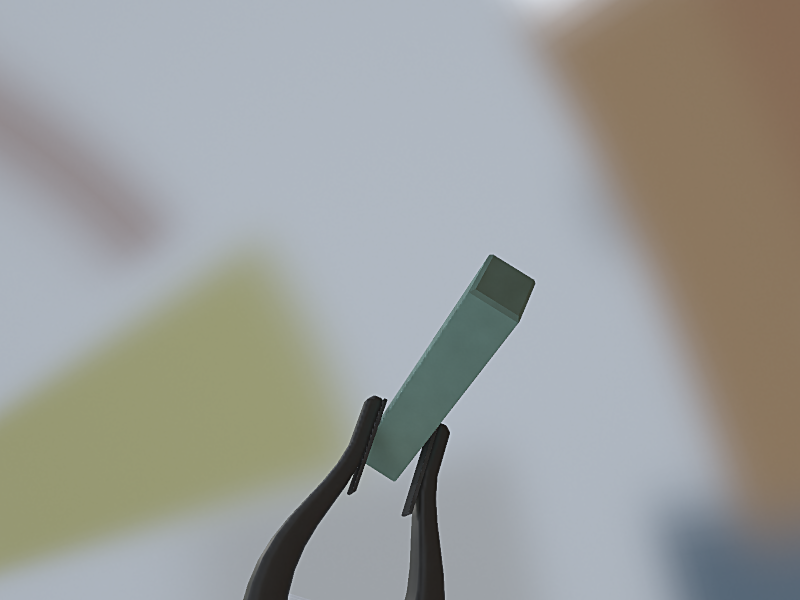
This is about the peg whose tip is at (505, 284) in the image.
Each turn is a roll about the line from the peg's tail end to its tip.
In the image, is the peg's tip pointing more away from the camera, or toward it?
Toward
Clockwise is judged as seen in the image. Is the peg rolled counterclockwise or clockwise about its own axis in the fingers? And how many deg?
Clockwise, 12°
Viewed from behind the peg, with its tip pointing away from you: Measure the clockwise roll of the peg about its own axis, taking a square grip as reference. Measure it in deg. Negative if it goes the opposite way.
-12
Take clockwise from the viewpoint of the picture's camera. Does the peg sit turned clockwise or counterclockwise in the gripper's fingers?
Clockwise
